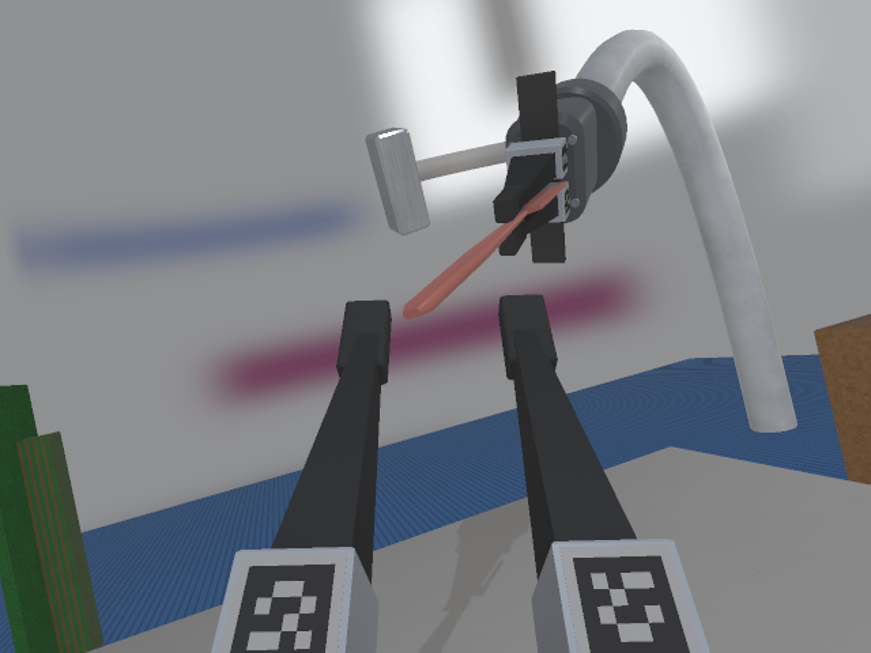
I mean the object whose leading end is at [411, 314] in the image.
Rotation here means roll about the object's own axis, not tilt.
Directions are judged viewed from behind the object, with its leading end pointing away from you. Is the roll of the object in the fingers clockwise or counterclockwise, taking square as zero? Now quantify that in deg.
Clockwise, 19 degrees

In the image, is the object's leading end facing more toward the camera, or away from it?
Toward
